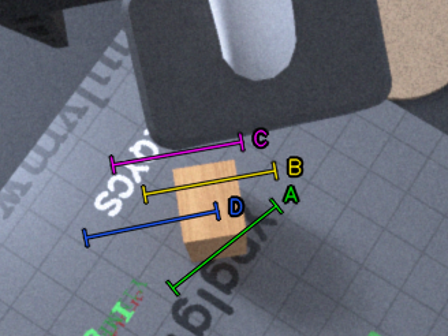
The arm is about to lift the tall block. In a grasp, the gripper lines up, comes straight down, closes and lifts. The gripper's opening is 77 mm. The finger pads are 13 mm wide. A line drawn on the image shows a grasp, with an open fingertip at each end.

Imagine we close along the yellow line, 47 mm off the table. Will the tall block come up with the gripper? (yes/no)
yes
